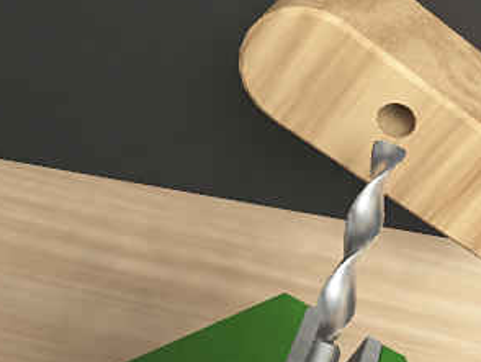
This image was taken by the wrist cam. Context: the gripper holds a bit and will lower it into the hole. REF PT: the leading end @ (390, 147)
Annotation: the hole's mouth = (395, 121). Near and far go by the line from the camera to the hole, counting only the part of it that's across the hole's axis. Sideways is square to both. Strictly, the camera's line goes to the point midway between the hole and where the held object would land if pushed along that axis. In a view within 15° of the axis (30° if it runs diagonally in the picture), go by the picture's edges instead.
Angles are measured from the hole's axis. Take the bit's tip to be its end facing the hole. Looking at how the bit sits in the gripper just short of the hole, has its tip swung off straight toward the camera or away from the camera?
Its tip has swung 29° toward the camera.
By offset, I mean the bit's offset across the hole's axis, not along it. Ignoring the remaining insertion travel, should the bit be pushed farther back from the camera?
Yes.
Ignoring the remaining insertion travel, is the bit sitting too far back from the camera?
No.
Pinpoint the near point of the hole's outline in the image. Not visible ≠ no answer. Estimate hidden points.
(401, 104)
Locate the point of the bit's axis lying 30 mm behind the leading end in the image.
(324, 338)
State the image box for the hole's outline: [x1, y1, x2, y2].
[376, 103, 415, 138]
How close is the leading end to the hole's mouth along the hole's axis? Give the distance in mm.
13.2 mm
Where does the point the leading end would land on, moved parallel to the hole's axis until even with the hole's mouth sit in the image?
(402, 109)
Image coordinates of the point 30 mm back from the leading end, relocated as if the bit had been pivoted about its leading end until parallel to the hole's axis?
(350, 271)
